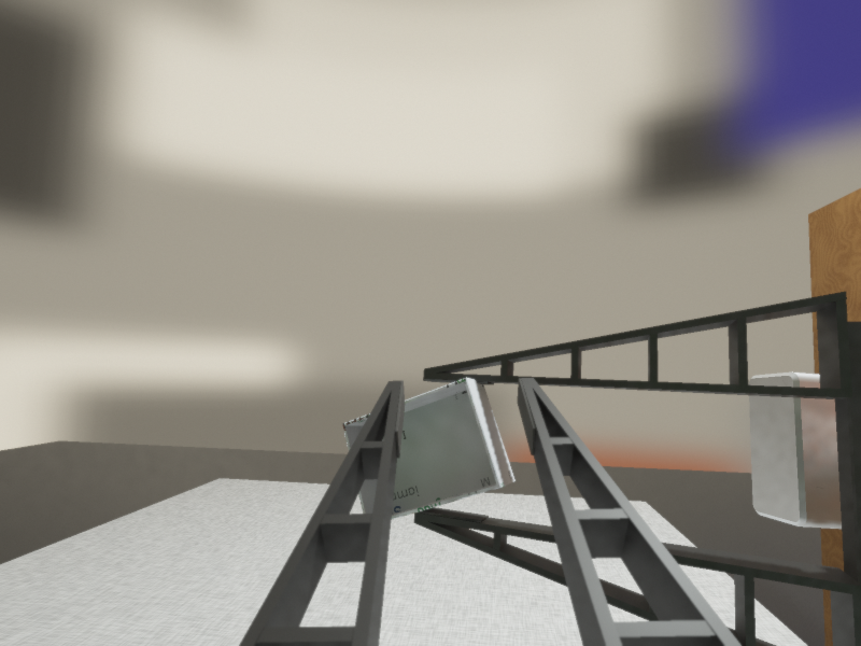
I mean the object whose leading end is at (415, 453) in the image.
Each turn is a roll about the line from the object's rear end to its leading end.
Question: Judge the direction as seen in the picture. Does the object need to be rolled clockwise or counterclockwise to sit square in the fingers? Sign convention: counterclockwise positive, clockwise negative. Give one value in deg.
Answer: -22

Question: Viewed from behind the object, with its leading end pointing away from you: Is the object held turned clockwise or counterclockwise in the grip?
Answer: clockwise

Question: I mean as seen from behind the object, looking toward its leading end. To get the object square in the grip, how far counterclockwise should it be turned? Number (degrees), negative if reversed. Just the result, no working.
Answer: 22
